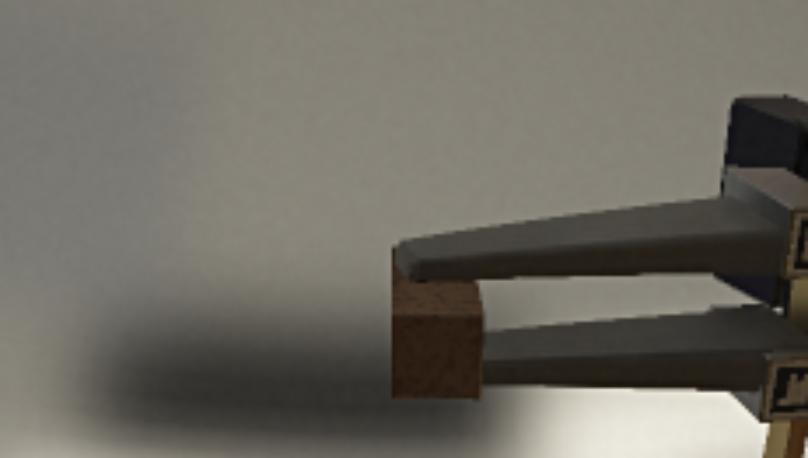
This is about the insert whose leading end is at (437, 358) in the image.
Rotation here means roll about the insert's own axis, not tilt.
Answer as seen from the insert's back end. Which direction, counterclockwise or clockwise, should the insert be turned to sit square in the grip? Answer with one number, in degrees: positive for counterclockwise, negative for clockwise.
+1
